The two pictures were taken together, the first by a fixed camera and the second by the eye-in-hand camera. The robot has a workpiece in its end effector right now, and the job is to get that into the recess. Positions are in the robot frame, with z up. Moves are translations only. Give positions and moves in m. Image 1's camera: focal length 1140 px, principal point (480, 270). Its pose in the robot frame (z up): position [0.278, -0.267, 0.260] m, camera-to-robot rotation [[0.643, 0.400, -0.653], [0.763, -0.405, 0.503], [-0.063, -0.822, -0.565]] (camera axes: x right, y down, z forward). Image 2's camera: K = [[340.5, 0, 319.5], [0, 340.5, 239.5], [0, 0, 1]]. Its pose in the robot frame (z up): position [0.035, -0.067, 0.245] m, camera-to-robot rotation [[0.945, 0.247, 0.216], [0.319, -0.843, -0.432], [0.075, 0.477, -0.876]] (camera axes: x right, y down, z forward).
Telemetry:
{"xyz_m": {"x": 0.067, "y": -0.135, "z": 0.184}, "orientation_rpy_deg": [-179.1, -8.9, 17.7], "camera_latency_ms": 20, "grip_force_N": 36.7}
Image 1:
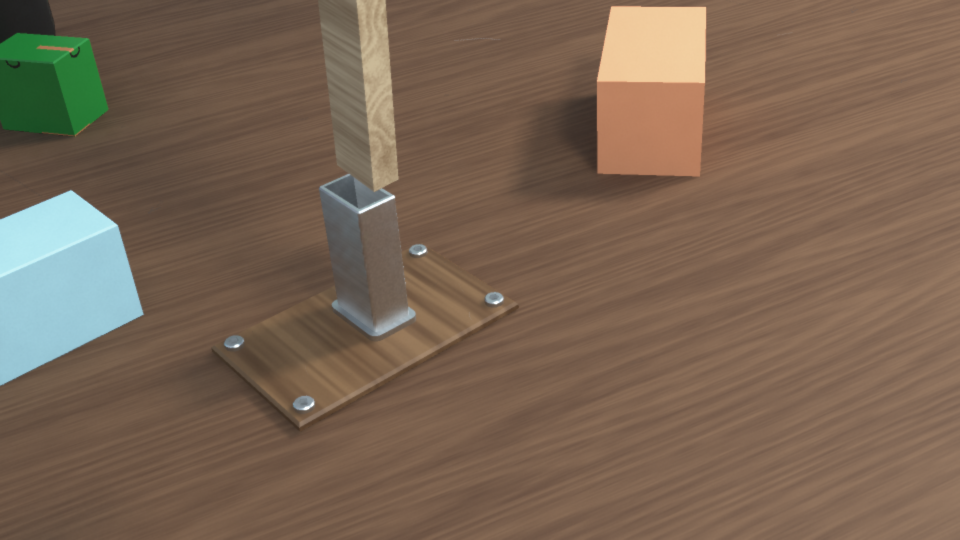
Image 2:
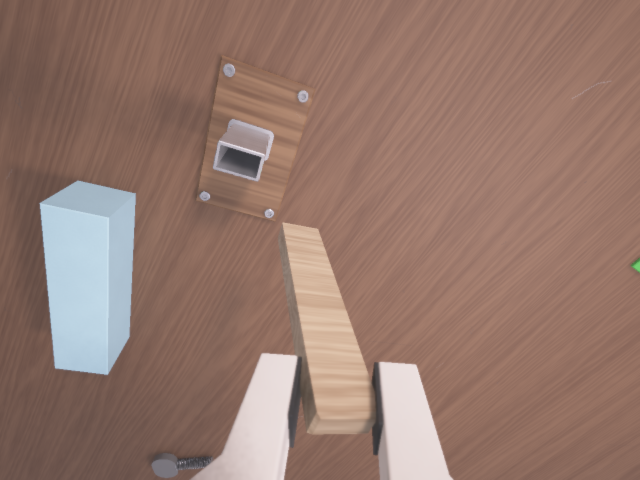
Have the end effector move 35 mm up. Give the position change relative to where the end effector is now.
{"x": 0.000, "y": 0.000, "z": 0.035}
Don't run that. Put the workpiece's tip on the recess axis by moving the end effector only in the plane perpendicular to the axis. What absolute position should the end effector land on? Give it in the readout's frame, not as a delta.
{"x": 0.035, "y": -0.120, "z": 0.184}
